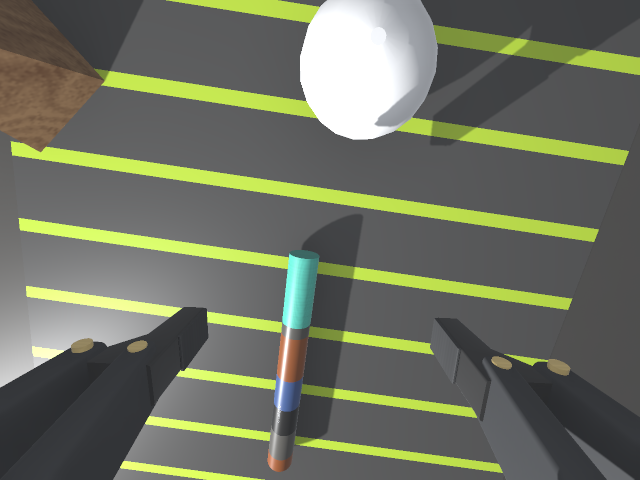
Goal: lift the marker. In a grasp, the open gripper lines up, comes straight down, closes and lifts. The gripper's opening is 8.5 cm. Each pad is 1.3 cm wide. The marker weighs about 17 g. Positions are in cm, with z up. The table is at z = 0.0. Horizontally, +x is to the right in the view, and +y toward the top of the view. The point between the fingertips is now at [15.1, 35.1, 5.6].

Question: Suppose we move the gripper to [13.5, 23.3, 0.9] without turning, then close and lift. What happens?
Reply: It's held firmly, and lifts cleanly.

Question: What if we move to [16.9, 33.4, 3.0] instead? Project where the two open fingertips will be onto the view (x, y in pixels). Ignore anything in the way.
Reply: [269, 328] and [446, 335]

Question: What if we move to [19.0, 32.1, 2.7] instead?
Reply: [312, 349] and [481, 356]

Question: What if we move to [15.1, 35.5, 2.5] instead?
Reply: [233, 283] and [408, 291]

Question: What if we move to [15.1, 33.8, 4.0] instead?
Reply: [225, 332] and [415, 340]

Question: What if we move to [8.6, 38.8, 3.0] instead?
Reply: [79, 217] and [269, 225]
